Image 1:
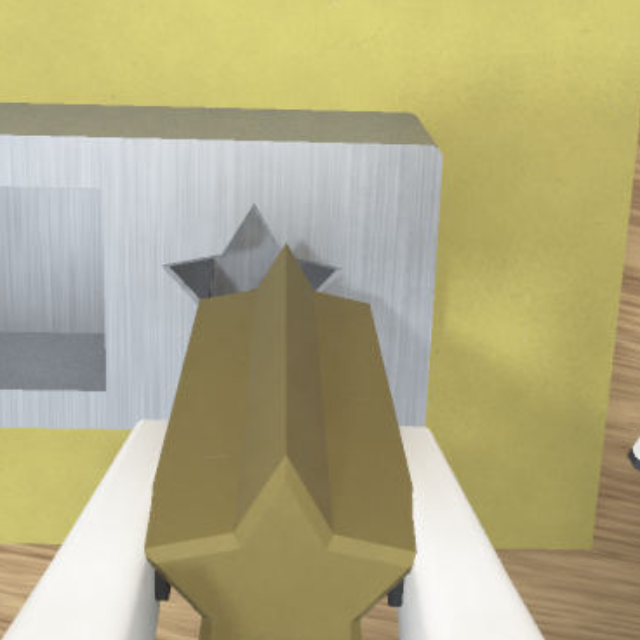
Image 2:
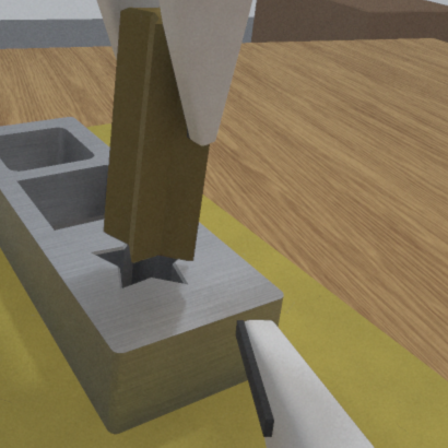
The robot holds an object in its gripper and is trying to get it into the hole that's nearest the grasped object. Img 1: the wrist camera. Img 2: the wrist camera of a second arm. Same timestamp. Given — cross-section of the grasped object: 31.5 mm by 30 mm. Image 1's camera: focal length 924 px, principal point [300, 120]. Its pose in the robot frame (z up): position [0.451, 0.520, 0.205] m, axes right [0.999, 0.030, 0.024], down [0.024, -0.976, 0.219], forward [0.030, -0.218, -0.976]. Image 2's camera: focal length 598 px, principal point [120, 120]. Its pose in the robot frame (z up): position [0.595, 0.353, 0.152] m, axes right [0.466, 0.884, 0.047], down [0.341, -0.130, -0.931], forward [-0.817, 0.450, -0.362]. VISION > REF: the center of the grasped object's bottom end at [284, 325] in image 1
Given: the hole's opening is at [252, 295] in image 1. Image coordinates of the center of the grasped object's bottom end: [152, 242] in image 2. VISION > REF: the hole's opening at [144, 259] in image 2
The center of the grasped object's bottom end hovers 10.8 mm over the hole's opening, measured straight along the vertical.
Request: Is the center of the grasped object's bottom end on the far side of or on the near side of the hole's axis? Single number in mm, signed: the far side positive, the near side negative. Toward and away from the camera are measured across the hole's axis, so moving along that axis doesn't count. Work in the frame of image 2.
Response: -6
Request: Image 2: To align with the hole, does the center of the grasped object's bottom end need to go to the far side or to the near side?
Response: Far side
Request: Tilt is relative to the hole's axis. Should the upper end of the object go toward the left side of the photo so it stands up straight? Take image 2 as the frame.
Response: Yes
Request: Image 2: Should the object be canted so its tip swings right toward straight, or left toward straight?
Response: Right
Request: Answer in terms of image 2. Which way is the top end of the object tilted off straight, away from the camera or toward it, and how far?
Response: Away from the camera, 2 degrees
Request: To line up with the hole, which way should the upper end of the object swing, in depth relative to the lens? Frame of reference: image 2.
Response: Toward the lens
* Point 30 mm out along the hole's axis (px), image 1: [247, 367]
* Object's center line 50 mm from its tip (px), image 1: [282, 473]
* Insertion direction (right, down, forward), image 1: [-0.02, -0.22, 0.98]
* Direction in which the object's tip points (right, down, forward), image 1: [-0.01, -0.18, 0.98]
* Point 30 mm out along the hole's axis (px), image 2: [150, 180]
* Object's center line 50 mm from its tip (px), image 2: [169, 96]
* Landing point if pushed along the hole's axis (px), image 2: [150, 269]
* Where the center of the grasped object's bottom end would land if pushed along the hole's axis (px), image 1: [283, 301]
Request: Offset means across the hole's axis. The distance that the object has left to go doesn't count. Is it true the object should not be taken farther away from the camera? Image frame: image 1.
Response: Yes
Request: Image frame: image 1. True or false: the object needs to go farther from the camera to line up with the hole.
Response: False
